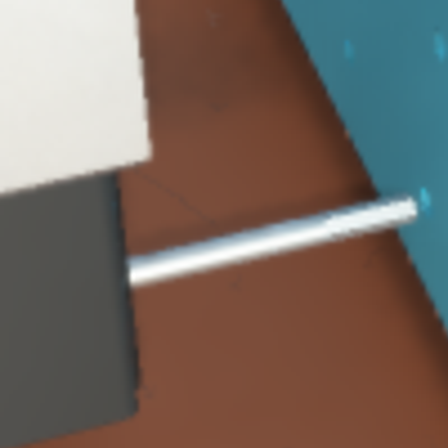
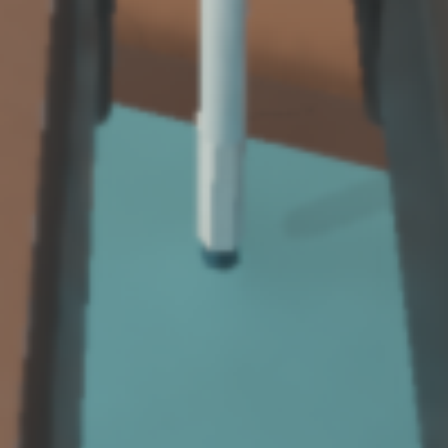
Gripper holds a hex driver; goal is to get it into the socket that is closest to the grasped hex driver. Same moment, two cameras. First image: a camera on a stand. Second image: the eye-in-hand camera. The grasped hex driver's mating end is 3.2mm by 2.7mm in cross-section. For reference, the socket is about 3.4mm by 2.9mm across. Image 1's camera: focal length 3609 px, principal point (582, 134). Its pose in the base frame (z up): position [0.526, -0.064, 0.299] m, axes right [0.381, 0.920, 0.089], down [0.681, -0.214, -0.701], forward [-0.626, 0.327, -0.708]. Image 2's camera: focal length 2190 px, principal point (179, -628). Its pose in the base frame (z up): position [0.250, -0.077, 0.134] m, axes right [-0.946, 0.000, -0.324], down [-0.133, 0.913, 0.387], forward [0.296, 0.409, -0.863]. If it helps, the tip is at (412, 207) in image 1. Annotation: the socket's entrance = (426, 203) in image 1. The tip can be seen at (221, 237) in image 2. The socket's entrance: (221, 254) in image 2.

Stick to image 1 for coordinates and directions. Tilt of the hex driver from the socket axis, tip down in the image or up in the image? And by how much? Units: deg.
0°
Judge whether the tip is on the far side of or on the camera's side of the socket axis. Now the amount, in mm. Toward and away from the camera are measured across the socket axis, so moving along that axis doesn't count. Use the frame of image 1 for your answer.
0.0 mm
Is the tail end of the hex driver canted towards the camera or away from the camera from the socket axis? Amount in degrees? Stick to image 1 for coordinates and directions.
0°
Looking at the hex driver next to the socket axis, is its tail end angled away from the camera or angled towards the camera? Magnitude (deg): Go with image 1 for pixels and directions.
0°
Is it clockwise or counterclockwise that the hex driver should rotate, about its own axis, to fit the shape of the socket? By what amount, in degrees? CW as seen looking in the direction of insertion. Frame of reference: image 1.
Hard to tell from this view: somewhere between 26° clockwise and 2° counterclockwise. A closer look or another angle would help.
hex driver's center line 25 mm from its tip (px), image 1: (186, 260)
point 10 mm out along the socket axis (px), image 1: (337, 224)
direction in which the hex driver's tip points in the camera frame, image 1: [0.92, -0.21, 0.33]
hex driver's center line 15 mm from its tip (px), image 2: (223, 73)
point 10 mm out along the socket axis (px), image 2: (222, 147)
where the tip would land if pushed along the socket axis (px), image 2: (221, 254)
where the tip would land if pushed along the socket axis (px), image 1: (426, 203)
